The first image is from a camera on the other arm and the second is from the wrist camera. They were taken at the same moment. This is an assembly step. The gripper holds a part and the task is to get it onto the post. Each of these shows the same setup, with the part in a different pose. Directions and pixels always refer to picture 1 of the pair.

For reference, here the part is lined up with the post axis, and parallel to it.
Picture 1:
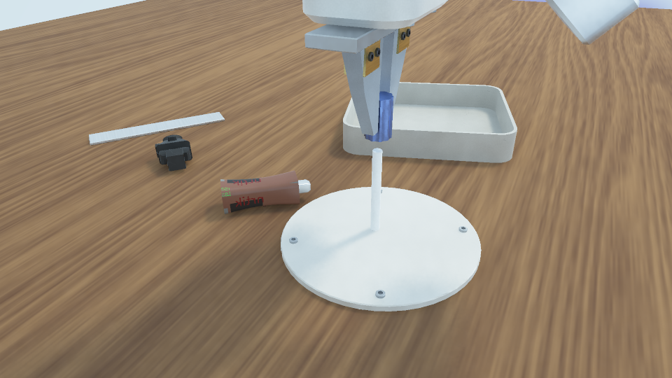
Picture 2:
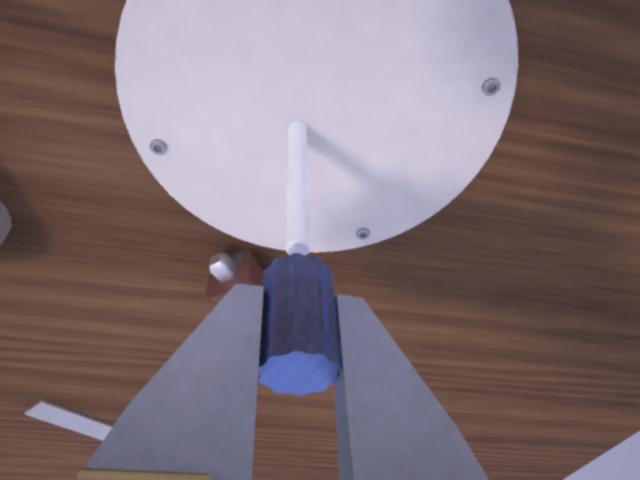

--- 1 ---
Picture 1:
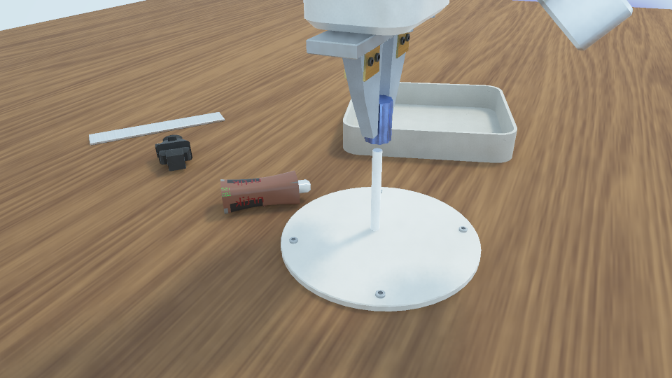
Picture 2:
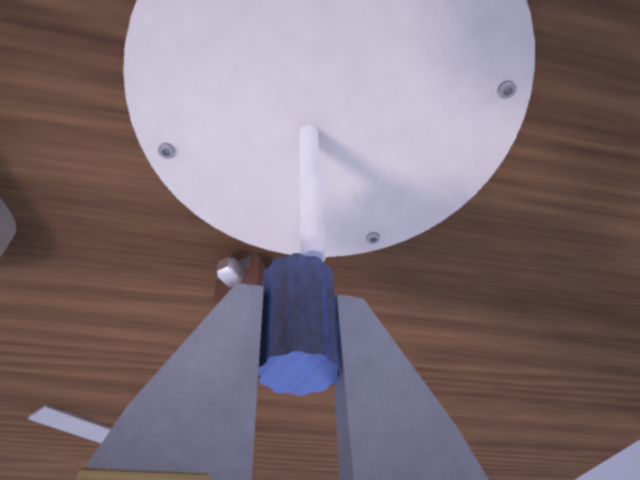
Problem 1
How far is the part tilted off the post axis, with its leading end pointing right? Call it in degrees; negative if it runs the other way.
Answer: 0.0

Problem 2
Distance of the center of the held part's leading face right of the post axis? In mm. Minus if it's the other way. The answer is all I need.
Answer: -0.1

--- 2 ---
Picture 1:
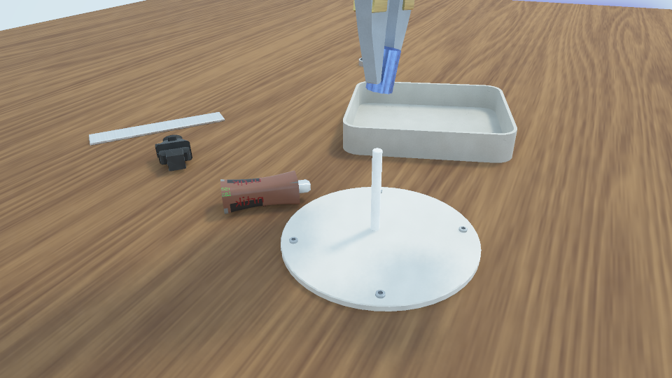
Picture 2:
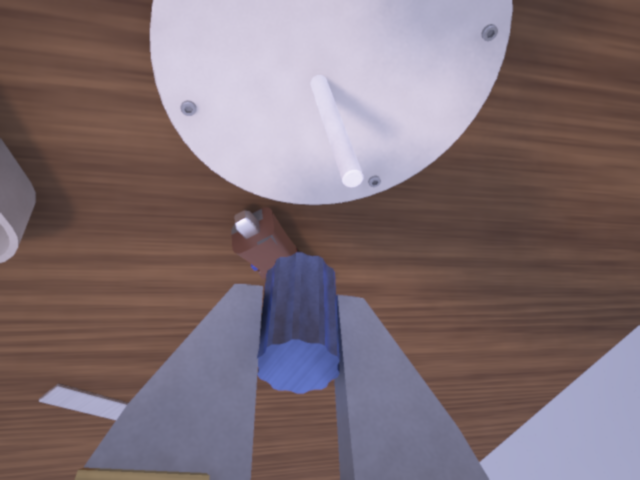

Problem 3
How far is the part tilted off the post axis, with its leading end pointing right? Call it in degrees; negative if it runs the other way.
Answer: -9.7

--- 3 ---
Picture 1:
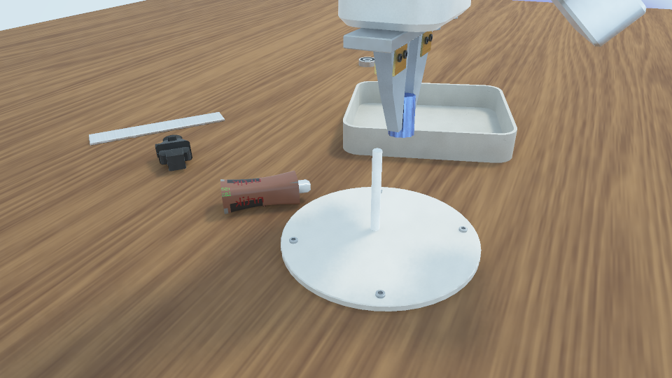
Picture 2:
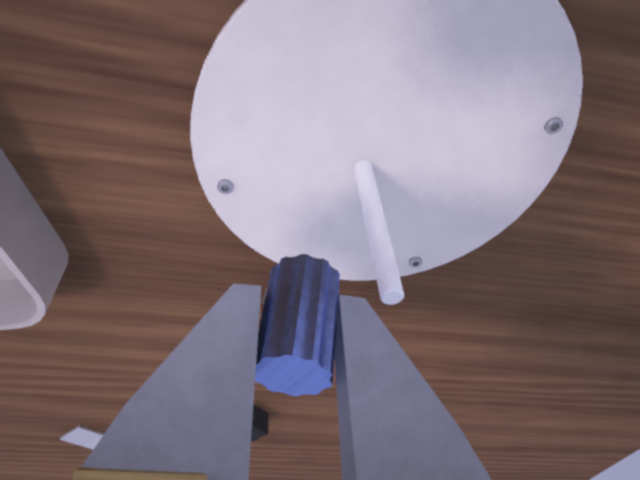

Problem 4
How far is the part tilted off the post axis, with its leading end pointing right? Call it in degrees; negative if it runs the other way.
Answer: 1.0

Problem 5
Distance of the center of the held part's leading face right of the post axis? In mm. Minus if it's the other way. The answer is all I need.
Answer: 13.0
